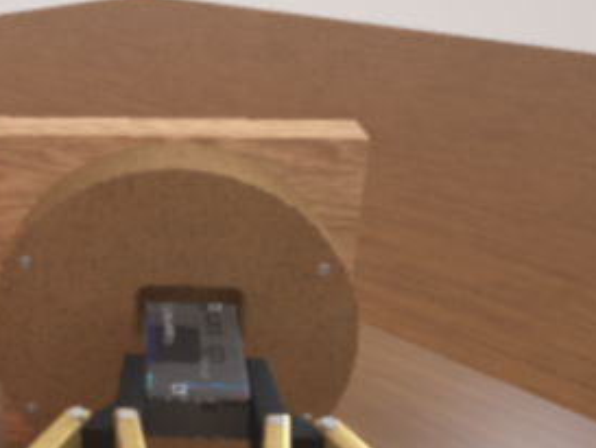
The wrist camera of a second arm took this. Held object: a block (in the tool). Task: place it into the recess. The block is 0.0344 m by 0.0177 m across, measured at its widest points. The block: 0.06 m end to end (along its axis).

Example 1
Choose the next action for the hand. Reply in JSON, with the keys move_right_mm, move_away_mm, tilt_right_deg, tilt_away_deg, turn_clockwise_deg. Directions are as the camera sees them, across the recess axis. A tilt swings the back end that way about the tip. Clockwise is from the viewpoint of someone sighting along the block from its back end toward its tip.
{"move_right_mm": -0.1, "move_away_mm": 2.1, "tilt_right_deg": 0, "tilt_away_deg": 0, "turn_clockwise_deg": 0}
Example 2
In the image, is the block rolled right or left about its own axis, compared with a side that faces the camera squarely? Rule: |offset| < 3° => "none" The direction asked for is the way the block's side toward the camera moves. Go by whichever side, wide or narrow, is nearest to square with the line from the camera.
Right
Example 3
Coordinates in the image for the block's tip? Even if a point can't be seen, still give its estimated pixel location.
(189, 322)
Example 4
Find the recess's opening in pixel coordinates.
(189, 317)
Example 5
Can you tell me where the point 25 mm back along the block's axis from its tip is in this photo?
(192, 357)
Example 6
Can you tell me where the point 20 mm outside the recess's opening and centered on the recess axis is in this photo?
(191, 344)
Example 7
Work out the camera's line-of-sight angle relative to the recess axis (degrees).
31°
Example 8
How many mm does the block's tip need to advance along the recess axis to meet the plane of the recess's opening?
7.3 mm
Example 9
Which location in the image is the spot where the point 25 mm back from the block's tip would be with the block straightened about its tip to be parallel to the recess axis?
(192, 357)
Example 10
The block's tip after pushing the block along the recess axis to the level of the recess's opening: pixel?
(189, 312)
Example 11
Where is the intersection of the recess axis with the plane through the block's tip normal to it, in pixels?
(189, 326)
